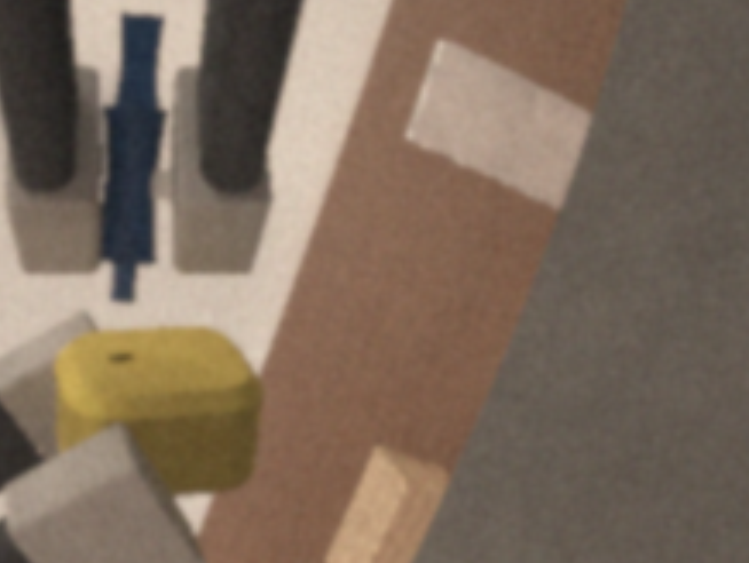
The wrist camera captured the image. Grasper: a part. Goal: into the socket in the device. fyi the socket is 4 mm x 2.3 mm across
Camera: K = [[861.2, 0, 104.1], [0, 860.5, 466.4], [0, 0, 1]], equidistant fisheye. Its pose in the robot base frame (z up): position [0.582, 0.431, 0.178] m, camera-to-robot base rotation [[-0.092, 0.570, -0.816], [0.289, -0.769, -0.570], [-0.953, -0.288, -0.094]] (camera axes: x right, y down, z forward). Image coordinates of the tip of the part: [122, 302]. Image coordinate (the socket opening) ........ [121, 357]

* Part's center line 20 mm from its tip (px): [132, 163]
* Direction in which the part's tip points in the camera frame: [-0.06, 0.92, 0.38]
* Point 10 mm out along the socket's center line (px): [122, 294]
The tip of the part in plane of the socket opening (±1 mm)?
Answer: No
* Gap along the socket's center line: 7.2 mm
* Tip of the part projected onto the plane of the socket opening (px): [121, 346]
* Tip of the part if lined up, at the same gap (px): [122, 312]
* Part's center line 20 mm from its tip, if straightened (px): [124, 168]
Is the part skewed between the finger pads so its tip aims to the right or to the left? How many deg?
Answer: 4 deg left
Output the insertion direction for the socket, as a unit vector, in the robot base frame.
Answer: [0.00, -0.96, -0.28]
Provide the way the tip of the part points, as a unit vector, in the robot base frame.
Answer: [0.22, -0.94, -0.24]
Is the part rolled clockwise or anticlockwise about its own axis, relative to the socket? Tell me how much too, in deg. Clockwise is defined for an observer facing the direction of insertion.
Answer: Hard to tell from this view: somewhere between 41 deg clockwise and 23 deg anticlockwise. A closer look or another angle would help.
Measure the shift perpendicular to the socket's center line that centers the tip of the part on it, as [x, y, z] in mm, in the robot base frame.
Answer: [3.7, 0.1, -0.2]
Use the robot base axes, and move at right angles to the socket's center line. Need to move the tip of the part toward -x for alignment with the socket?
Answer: No
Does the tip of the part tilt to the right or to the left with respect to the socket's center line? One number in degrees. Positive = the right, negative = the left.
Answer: -3
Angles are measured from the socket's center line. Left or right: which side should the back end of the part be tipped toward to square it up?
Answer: Left
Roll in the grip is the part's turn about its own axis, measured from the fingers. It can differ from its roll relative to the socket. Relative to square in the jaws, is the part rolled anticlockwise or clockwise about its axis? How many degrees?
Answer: Unclear from this view: probably between 31 deg clockwise and 34 deg anticlockwise. I'd look again from closer, or from another side.
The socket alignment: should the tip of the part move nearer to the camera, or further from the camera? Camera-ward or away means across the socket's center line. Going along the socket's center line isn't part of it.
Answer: Nearer
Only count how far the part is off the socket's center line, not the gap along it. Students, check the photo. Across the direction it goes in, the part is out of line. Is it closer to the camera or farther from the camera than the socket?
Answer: Farther
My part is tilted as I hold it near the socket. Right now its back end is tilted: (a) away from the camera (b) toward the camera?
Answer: a
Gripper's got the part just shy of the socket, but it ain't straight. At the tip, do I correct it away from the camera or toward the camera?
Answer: Away
